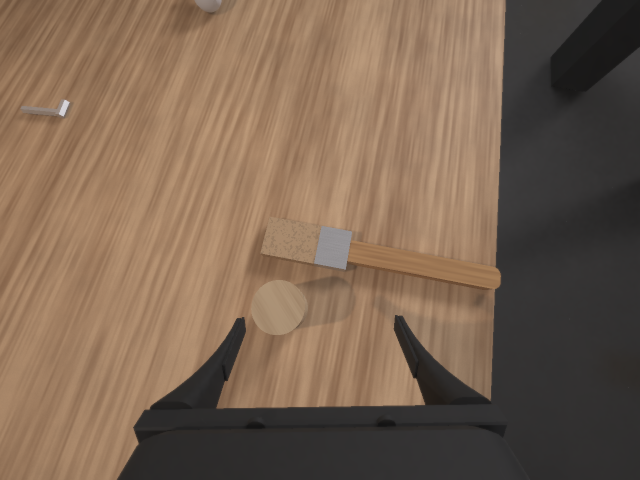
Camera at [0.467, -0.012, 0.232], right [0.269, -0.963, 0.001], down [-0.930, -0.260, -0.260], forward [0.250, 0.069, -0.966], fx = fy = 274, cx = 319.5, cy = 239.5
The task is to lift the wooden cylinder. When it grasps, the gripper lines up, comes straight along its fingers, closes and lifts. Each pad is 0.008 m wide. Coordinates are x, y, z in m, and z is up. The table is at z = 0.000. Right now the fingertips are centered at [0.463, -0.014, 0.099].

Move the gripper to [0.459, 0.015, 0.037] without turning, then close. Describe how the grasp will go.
It's held firmly, and lifts cleanly.

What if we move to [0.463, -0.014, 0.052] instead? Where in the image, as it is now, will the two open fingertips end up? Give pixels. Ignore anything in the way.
[264, 321] and [374, 319]

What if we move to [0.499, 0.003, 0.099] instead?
[238, 242] and [376, 240]

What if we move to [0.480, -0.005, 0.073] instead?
[253, 287] and [373, 286]

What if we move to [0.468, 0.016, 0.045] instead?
[227, 301] and [330, 299]

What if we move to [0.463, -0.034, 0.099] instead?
[287, 336] and [437, 334]

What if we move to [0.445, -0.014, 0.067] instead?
[249, 354] and [372, 352]

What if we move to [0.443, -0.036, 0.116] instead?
[271, 396] and [452, 393]
